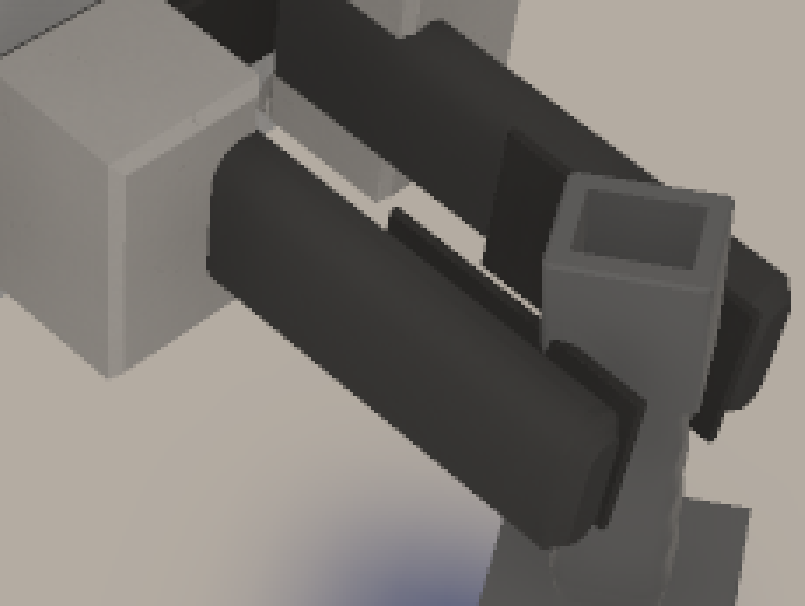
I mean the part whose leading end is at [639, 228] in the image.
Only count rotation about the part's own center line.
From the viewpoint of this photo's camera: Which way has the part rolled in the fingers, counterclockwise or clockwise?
counterclockwise

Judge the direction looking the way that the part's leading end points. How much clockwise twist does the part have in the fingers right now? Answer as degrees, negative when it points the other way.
29
